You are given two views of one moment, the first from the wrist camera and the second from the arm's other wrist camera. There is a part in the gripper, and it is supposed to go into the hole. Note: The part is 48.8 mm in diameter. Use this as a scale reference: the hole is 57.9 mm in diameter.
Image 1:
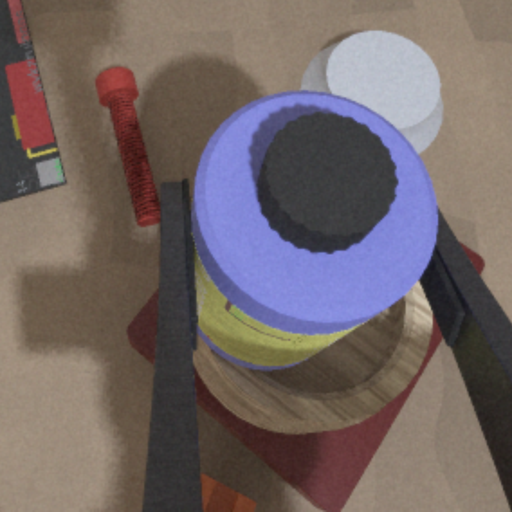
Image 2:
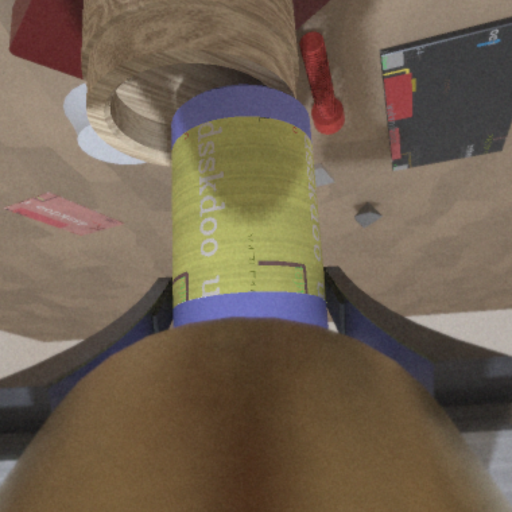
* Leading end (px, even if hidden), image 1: (260, 286)
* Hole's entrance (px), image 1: (312, 291)
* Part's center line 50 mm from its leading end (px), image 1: (288, 240)
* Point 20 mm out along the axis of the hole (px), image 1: (326, 276)
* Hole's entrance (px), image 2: (194, 120)
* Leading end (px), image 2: (240, 122)
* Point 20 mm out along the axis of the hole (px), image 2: (196, 171)
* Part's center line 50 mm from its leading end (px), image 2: (247, 257)
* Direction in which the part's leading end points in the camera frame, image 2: [-0.05, -0.96, 0.27]
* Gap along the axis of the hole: 1 mm
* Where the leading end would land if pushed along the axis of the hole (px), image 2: (240, 119)
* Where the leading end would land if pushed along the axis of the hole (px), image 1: (259, 287)
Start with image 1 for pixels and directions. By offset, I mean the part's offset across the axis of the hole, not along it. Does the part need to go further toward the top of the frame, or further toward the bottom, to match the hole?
Further toward the bottom
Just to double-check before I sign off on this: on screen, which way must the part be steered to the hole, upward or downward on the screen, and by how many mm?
Downward, 1 mm
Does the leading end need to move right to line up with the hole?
Yes
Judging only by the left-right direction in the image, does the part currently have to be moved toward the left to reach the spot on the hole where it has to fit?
No
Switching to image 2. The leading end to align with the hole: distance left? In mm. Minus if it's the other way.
+16
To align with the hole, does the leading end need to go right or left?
Left
